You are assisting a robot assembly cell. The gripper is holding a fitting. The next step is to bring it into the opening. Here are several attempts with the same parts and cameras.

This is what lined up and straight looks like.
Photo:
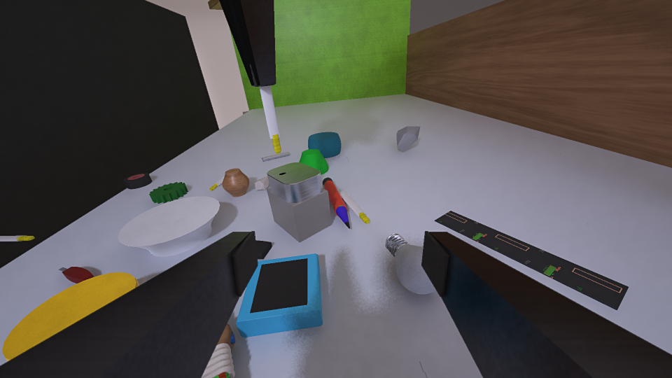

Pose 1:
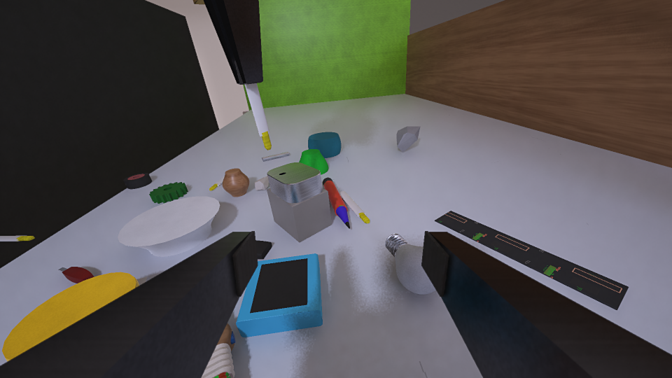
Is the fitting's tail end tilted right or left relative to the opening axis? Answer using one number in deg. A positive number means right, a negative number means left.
-2.8

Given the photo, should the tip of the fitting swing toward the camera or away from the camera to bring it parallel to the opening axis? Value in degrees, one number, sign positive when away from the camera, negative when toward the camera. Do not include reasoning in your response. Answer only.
-9.7

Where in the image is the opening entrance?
[282, 173]

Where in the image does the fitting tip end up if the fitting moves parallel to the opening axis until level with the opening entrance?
[274, 173]

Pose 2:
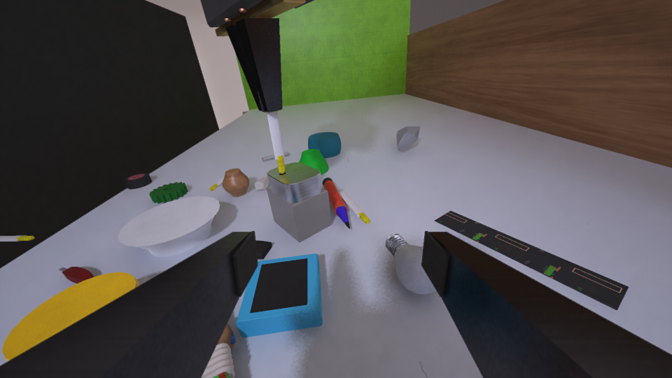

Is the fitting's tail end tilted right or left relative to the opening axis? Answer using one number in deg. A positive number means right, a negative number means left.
1.5

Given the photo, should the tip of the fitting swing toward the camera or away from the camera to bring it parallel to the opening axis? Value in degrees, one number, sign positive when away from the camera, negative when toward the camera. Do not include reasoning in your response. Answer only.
0.7

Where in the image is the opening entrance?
[282, 173]

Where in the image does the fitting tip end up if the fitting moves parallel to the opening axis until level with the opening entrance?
[282, 173]

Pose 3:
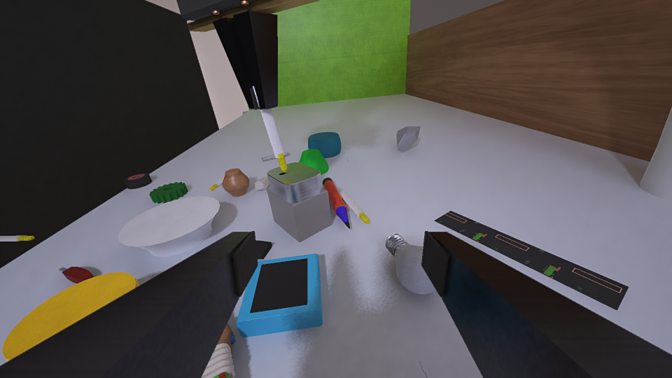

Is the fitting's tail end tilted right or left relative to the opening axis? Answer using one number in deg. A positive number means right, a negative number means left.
-5.9

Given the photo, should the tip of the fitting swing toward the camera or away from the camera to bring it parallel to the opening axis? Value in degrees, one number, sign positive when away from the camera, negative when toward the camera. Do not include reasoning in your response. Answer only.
2.0

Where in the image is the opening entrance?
[282, 173]

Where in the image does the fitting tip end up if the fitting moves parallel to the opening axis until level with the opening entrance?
[285, 175]

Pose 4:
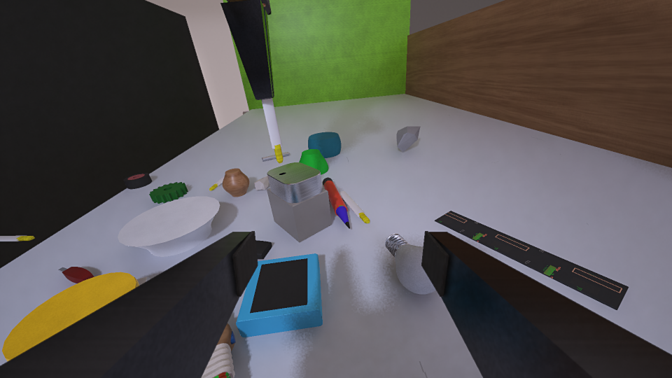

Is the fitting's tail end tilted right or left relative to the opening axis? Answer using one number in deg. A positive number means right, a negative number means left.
-0.8

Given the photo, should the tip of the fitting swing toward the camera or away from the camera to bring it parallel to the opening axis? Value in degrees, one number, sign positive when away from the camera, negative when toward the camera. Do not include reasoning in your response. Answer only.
1.6

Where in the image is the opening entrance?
[282, 173]

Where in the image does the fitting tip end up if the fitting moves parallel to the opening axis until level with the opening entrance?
[282, 173]

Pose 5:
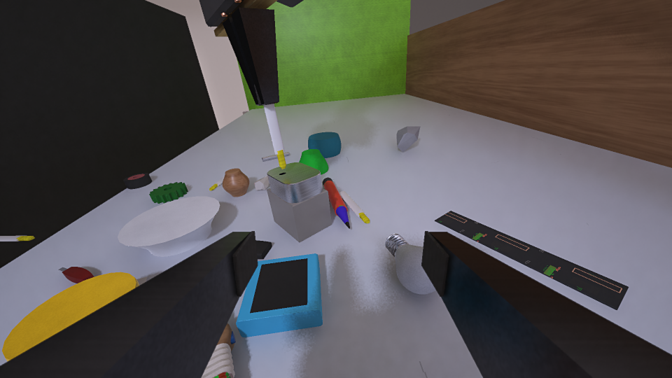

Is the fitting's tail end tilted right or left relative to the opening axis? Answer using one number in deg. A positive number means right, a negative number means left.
-1.8

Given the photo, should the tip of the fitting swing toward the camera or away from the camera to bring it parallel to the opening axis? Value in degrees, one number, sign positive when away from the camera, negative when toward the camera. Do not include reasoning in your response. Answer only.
4.1

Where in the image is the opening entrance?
[282, 173]

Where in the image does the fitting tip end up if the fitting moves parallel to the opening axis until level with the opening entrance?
[284, 174]

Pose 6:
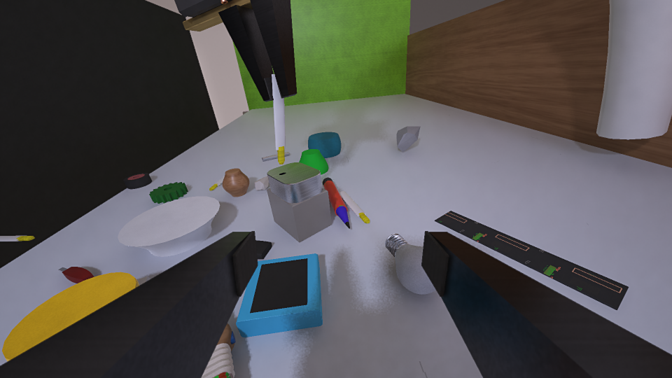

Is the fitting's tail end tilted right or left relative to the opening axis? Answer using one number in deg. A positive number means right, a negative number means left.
7.9

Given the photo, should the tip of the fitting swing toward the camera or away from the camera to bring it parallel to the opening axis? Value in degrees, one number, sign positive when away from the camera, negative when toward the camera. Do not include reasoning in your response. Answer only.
-6.0

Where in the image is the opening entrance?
[282, 173]

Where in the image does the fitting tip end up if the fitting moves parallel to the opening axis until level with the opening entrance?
[283, 174]

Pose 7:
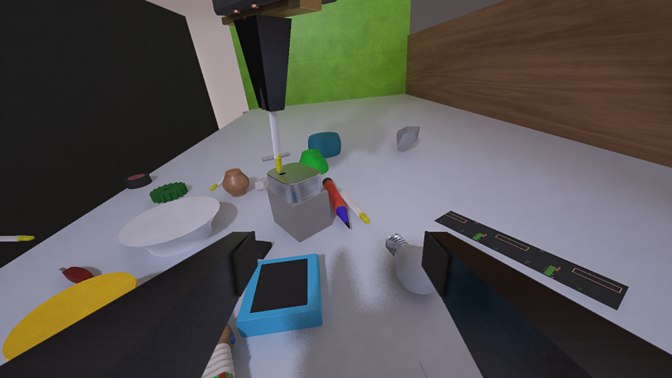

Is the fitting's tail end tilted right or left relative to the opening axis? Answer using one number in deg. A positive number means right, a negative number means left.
4.8

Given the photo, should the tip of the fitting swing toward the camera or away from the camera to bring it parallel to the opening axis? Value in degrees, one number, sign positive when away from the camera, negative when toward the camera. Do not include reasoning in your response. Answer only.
-3.7

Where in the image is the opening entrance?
[282, 173]

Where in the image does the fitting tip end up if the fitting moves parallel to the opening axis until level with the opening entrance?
[279, 174]
